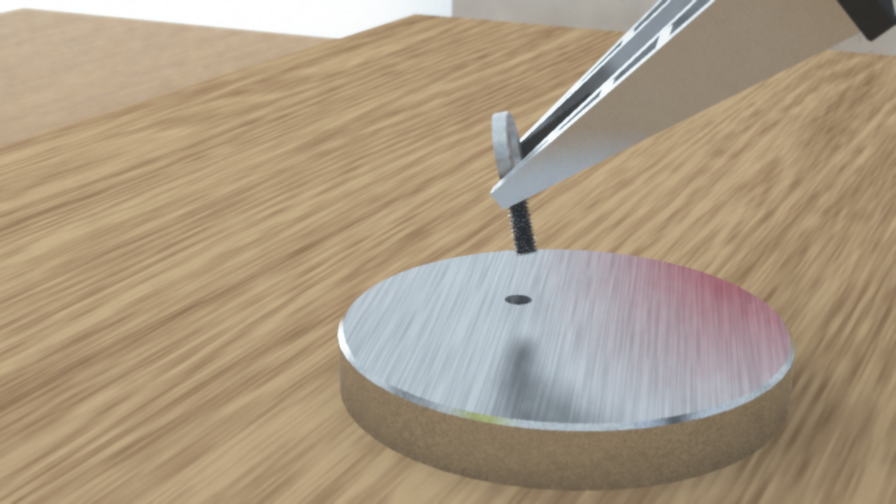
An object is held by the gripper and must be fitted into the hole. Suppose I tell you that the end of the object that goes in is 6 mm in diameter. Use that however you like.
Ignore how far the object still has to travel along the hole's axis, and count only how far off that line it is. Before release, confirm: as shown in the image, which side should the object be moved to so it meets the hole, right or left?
Left

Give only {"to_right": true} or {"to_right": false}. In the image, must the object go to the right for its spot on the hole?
{"to_right": false}

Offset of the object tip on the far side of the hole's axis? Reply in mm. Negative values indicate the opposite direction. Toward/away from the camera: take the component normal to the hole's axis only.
-0.8

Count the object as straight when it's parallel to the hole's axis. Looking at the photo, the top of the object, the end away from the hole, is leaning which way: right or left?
left

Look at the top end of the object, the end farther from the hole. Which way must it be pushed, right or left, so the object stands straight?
Right

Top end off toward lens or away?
away

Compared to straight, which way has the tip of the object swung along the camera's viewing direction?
Toward the camera

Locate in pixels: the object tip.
[526, 254]

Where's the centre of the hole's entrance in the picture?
[518, 299]

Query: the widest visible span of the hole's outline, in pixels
27 px

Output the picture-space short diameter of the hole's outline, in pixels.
10 px

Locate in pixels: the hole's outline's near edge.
[518, 304]

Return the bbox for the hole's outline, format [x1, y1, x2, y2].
[504, 294, 531, 304]

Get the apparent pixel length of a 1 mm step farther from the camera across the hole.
1.5

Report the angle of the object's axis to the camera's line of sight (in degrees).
85°

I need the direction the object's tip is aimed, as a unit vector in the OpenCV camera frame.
[0.18, 0.98, 0.07]

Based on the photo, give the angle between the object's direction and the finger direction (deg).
65°

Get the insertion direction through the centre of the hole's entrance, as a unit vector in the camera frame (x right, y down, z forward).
[0.00, 0.94, 0.34]

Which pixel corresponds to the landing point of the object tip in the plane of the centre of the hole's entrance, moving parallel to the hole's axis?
[525, 301]

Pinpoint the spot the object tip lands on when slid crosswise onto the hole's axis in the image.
[519, 252]
